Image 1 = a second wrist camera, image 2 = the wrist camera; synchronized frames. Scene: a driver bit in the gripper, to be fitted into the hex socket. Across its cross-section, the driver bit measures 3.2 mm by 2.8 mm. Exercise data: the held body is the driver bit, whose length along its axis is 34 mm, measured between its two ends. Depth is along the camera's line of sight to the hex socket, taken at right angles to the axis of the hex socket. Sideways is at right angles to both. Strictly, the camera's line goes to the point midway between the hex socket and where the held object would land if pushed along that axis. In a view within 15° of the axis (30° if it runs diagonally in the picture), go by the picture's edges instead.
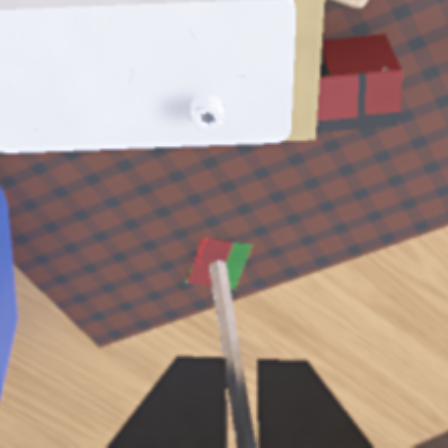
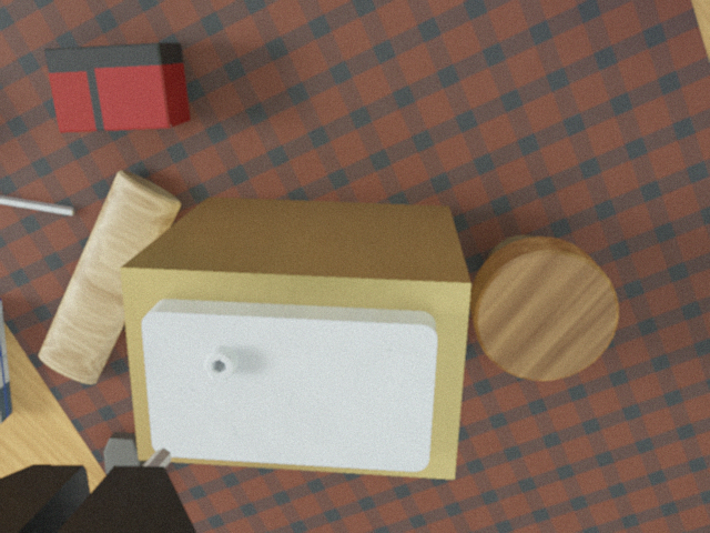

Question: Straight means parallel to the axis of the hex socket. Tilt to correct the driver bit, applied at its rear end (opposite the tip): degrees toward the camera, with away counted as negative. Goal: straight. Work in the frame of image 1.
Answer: 4.5°

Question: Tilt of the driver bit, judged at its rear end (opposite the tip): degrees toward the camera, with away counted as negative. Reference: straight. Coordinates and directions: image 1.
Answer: -4.5°

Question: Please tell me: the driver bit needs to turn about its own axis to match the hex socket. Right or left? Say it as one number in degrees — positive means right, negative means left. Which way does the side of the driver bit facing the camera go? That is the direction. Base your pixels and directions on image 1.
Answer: 0.0

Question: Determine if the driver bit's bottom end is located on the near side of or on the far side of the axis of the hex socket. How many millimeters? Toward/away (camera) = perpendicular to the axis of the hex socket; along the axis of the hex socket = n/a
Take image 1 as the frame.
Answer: far side, 0.9 mm

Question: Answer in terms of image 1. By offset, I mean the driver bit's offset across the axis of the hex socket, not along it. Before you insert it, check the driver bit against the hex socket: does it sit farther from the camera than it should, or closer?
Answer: Farther
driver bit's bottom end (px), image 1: [217, 265]
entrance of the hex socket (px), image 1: [206, 119]
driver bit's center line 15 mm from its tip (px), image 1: [231, 353]
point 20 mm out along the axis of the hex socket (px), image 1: [210, 189]
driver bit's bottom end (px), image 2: [164, 454]
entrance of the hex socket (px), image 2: [219, 366]
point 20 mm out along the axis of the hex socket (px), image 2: [193, 412]
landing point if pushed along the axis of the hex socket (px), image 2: [217, 363]
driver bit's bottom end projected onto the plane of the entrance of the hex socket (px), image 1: [209, 122]

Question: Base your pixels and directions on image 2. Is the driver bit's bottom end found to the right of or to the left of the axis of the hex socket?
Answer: left

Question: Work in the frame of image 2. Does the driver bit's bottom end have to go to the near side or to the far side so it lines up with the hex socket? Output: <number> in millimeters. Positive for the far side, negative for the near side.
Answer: 0.6
